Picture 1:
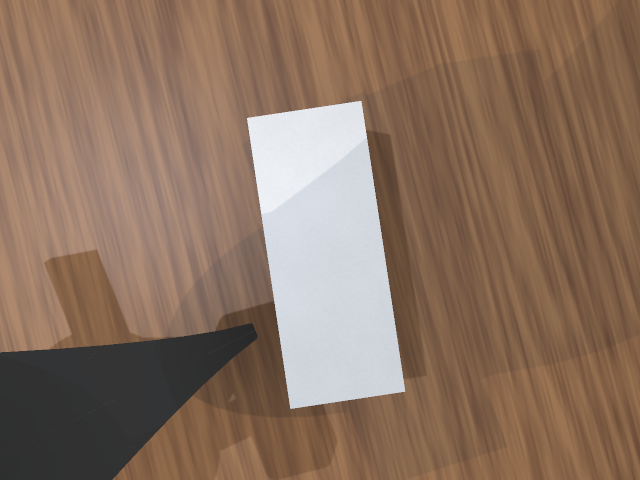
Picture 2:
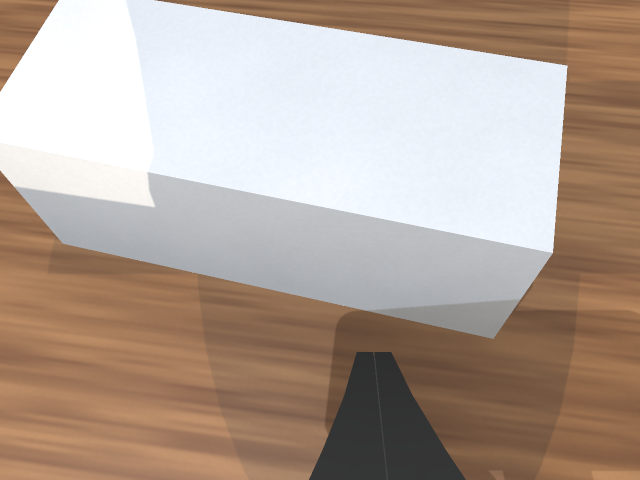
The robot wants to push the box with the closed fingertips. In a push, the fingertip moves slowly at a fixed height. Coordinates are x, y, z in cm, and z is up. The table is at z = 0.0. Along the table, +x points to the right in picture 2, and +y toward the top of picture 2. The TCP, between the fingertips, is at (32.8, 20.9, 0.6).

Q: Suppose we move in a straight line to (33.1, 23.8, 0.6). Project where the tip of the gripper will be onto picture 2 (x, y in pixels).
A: (381, 237)

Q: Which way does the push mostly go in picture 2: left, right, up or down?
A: up

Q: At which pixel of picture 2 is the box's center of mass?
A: (284, 165)

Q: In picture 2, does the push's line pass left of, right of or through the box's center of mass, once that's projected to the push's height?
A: Right of it

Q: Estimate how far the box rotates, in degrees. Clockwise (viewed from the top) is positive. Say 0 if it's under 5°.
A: -16
